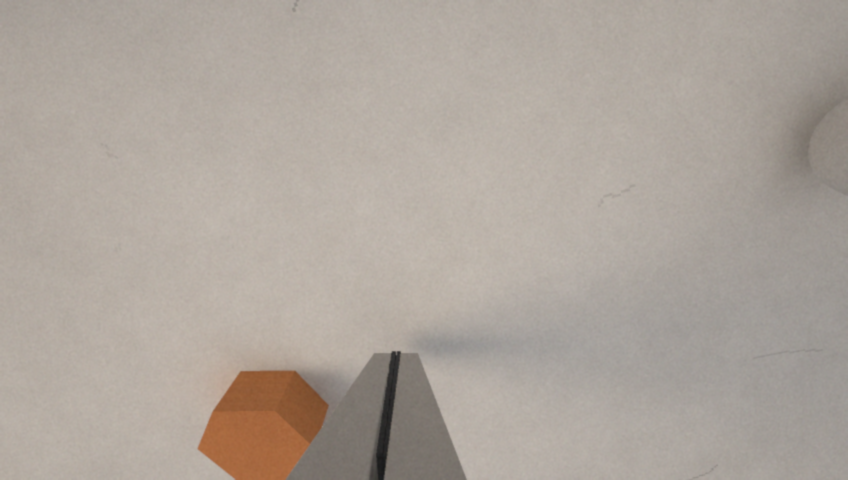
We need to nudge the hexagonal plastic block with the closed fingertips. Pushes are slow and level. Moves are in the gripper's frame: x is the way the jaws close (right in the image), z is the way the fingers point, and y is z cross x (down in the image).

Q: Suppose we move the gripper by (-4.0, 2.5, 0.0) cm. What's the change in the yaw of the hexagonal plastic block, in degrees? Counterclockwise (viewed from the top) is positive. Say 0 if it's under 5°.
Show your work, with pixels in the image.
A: The push goes from (397, 363) to (278, 420).
In the image, it goes mostly left.
The center of mass is at (267, 425).
The push's line passes through the center of mass.
Pushing left, through the center of mass, slides it with almost no turn.
Answer: 0
